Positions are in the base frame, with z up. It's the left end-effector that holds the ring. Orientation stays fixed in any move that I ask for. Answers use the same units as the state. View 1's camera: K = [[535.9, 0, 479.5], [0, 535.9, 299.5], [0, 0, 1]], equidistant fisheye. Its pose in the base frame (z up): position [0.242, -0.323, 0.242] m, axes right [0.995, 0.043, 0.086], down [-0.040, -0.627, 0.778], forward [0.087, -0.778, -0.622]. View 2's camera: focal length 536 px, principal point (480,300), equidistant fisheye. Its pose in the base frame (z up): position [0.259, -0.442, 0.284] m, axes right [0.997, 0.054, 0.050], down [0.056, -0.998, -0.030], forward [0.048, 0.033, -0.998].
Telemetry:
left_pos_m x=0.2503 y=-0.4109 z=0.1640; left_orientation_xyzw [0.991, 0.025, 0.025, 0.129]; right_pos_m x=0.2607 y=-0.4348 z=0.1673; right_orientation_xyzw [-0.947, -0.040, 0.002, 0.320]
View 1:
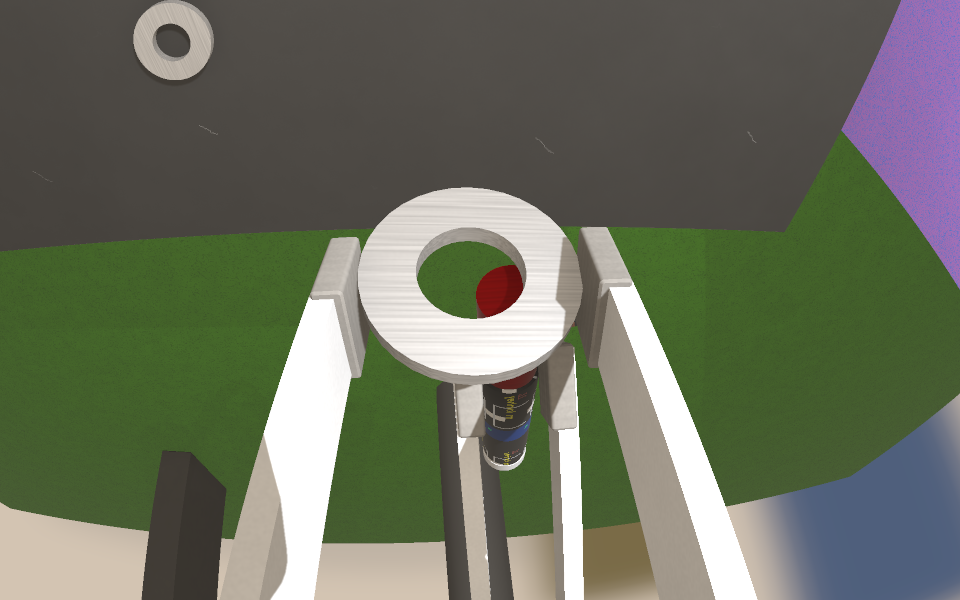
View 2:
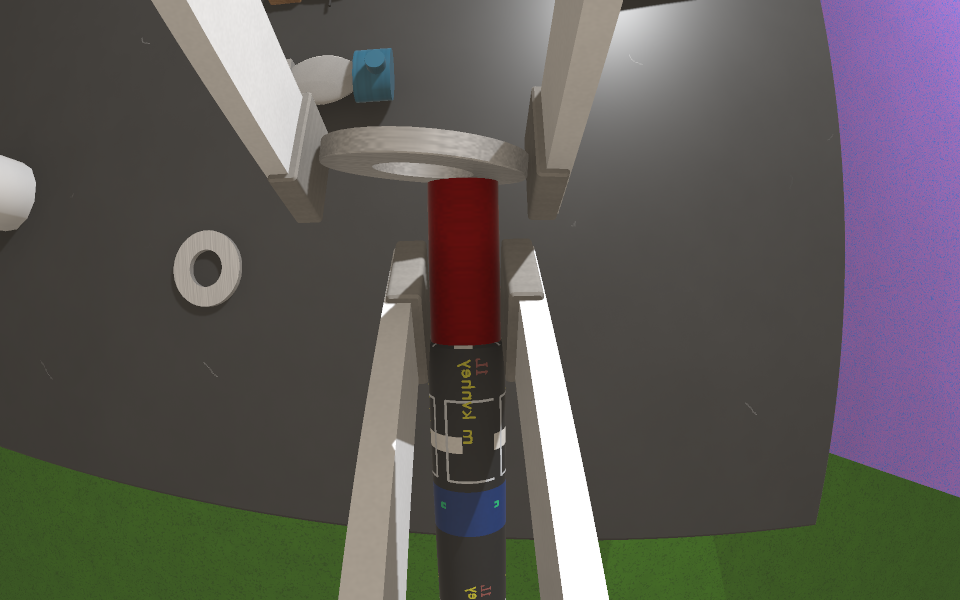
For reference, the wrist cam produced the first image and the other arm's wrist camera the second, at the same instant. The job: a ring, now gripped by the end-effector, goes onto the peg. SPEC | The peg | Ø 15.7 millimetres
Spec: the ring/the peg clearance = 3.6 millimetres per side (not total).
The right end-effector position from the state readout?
x=0.2607 y=-0.4348 z=0.1673
